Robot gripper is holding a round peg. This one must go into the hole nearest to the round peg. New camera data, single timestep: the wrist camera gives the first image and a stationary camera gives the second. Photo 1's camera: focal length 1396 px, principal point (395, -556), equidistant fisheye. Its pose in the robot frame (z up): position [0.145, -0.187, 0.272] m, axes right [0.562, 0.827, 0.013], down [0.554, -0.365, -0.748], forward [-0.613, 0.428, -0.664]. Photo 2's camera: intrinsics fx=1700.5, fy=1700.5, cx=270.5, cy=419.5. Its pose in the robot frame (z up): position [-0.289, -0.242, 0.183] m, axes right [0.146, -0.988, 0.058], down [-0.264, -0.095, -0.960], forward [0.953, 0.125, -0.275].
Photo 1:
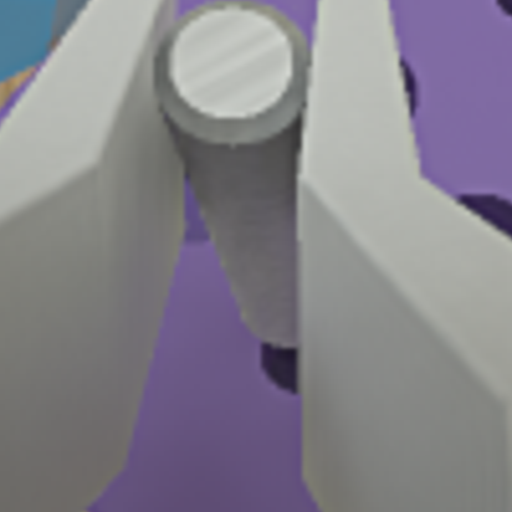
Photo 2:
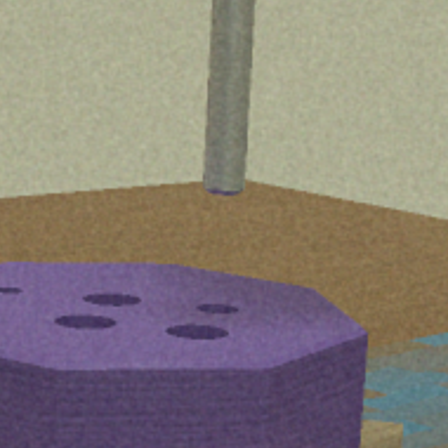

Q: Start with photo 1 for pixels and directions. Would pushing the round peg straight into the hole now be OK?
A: Yes. It's lined up and straight, so slide it straight in.
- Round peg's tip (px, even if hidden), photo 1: (288, 304)
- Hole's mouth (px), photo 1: (302, 354)
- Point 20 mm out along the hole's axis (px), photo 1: (294, 321)
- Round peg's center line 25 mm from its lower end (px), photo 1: (274, 245)
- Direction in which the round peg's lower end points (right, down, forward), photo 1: [-0.01, 0.74, 0.67]
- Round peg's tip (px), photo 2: (223, 192)
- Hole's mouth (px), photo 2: (217, 308)
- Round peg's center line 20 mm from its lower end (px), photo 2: (228, 108)
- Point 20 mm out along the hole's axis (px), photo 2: (221, 227)
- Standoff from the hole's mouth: 28.4 mm
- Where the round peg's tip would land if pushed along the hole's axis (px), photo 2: (217, 308)
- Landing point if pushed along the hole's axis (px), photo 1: (301, 354)
